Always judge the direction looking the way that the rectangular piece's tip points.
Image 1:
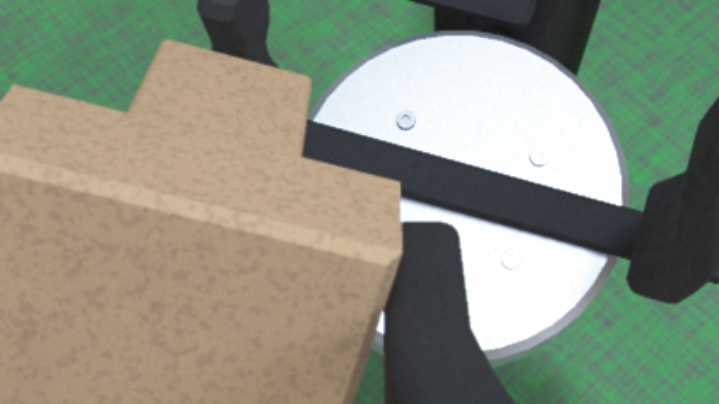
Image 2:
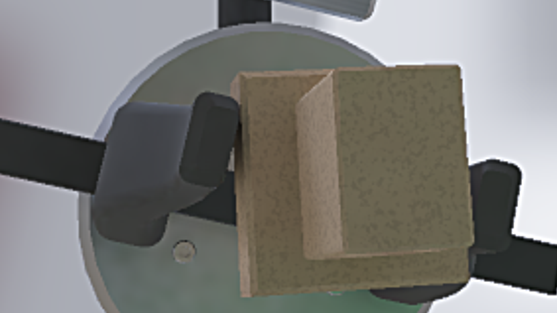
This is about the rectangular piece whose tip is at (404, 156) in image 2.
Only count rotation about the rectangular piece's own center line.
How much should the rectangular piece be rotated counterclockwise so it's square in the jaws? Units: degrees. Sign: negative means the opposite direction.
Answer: 16
